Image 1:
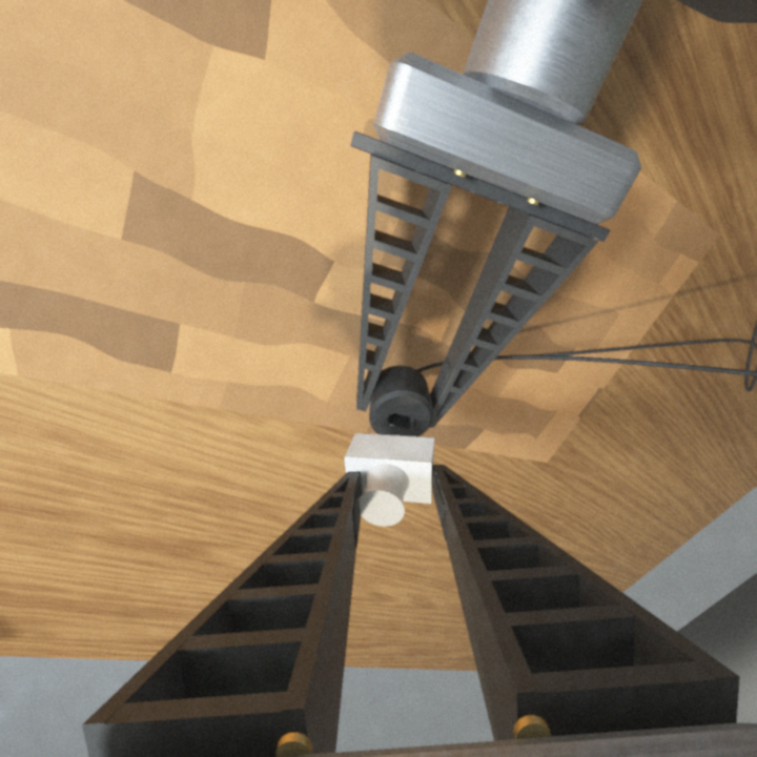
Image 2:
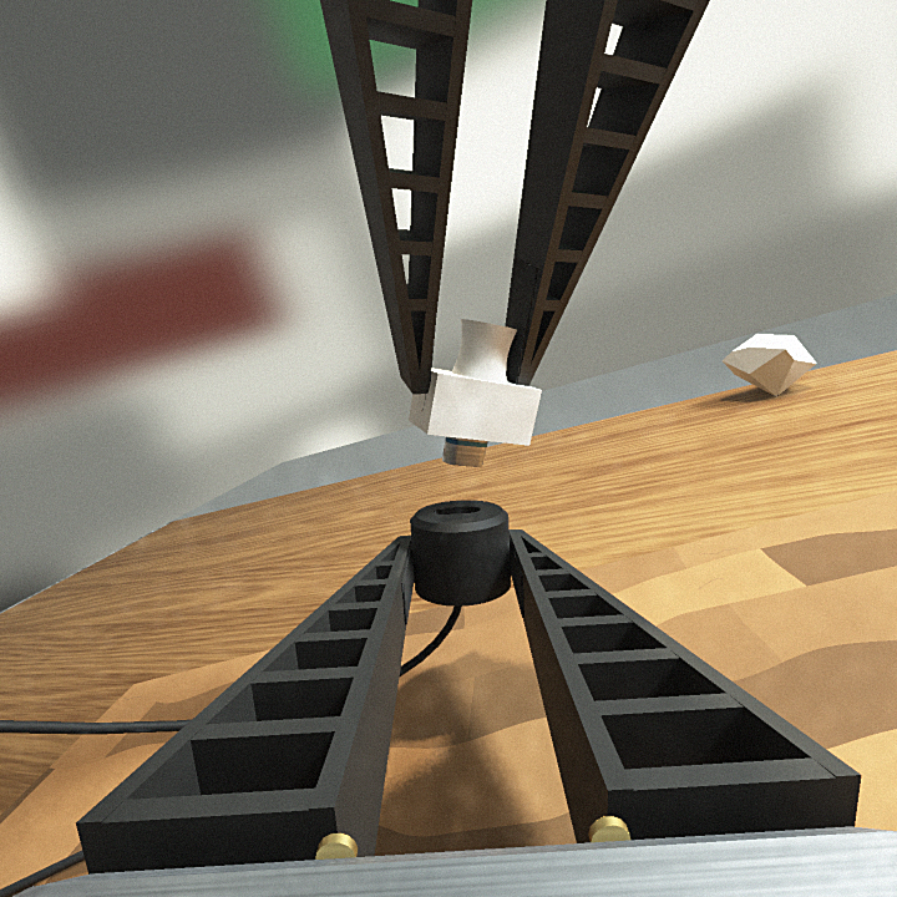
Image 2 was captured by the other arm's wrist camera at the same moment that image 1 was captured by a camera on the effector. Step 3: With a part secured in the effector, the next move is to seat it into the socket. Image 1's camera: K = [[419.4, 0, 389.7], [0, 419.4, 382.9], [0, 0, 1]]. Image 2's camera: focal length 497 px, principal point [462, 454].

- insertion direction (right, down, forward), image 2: [0.05, 0.99, 0.16]
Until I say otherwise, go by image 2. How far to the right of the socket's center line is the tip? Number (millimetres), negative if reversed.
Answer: 3
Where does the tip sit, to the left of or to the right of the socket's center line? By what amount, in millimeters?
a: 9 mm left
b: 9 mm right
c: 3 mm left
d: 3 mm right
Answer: d
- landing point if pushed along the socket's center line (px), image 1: [396, 421]
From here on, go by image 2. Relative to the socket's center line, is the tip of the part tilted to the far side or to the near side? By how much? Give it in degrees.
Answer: 3.6° to the far side
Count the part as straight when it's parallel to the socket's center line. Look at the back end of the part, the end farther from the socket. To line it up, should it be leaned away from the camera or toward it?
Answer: Away
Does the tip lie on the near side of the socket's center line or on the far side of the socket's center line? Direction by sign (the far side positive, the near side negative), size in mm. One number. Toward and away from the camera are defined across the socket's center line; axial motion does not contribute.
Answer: 1
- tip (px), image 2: [462, 463]
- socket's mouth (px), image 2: [457, 510]
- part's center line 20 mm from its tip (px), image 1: [392, 465]
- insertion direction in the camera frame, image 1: [-0.04, -0.55, 0.83]
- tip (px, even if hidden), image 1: [398, 442]
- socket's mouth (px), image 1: [402, 421]
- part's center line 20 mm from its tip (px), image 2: [472, 408]
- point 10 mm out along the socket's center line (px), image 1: [403, 433]
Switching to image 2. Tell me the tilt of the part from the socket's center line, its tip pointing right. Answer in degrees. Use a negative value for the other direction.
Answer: -13.6
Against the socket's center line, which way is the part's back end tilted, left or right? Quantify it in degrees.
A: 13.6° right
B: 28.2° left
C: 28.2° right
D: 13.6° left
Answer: A
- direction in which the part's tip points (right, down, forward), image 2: [-0.18, 0.96, 0.21]
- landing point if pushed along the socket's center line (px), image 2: [464, 509]
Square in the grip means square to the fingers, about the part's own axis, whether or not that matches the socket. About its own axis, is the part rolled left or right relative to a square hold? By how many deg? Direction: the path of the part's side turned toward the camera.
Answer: 1.8° left
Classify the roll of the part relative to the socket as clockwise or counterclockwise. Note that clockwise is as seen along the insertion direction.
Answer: counterclockwise
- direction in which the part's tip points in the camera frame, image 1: [0.17, -0.43, 0.89]
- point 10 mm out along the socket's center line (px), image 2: [455, 483]
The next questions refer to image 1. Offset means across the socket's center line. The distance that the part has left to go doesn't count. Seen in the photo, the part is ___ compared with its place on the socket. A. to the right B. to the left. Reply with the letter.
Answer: B
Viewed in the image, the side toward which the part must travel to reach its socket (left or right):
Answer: Right
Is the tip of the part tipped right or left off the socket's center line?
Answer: right
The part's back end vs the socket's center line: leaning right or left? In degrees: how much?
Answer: 11.0° left
